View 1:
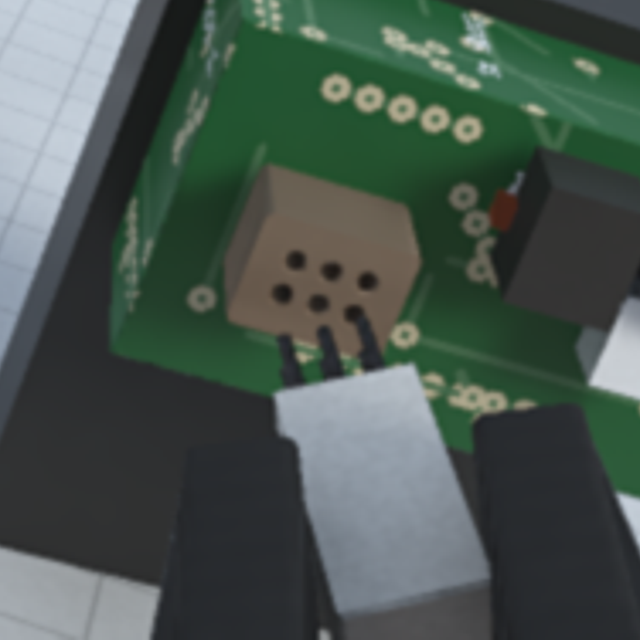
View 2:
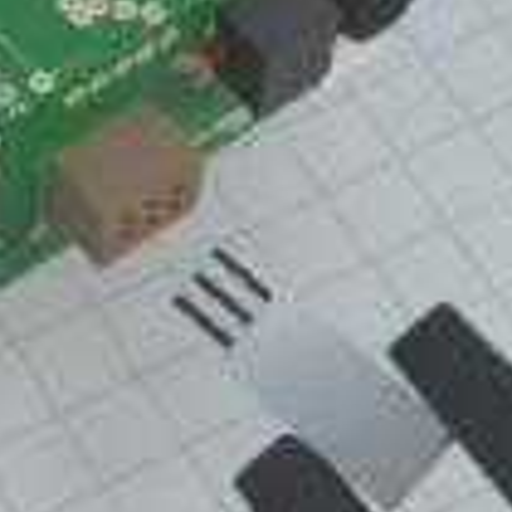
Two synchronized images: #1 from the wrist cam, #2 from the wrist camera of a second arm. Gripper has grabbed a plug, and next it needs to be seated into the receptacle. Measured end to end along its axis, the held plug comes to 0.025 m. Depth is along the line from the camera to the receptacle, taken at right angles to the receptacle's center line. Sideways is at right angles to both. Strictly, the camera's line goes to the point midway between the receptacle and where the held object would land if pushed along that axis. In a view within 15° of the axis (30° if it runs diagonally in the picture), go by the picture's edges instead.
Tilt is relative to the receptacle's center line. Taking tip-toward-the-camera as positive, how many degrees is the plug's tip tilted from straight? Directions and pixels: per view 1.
10.1 degrees
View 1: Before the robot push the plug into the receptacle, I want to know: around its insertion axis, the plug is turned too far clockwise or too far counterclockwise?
Too far counterclockwise
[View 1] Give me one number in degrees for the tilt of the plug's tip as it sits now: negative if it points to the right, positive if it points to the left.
+6.1°
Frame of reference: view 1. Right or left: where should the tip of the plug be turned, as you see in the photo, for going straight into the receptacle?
right
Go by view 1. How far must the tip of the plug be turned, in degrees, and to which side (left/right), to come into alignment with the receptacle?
6.1 degrees, right
